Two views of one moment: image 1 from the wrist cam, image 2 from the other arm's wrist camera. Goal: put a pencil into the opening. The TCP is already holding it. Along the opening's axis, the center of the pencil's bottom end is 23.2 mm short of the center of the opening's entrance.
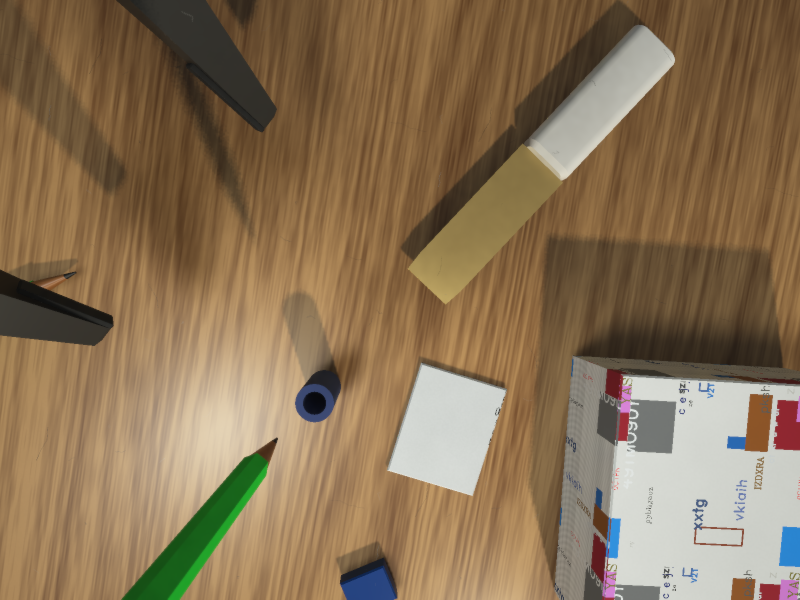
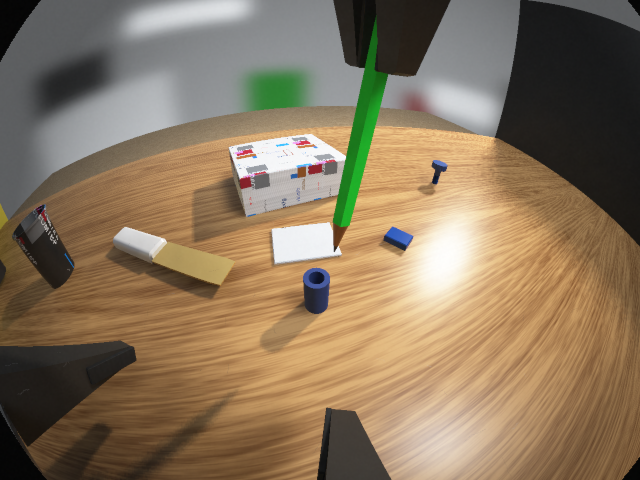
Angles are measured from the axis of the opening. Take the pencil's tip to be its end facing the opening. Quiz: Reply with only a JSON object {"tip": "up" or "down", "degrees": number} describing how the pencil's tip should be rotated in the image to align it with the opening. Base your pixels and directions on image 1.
{"tip": "down", "degrees": 4}

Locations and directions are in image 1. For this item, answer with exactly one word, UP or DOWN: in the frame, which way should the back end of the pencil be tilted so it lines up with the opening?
UP

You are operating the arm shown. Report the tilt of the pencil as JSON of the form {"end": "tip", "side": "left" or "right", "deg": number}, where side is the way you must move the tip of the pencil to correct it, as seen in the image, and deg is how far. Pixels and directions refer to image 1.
{"end": "tip", "side": "left", "deg": 5}

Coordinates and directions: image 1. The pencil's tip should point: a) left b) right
a

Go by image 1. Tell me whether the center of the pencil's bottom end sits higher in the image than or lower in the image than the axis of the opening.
lower

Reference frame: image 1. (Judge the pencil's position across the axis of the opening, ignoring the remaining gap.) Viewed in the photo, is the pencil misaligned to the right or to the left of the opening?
Left
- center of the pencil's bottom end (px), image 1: (276, 438)
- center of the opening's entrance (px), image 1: (314, 403)
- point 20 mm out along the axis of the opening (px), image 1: (303, 421)
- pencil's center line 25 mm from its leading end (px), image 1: (242, 482)
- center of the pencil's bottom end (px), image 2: (334, 251)
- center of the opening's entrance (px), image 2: (316, 277)
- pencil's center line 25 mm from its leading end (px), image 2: (345, 203)
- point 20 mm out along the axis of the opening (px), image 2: (316, 249)
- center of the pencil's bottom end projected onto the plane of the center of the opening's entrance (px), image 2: (331, 284)
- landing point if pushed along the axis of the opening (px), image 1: (293, 414)

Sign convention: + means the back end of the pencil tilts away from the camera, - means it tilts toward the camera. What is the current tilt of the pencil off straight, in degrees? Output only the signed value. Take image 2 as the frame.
-2

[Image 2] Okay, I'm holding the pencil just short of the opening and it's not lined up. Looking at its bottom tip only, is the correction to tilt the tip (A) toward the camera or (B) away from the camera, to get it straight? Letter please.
A

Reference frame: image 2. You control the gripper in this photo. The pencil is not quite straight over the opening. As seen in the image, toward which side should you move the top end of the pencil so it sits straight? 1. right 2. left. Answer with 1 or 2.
2
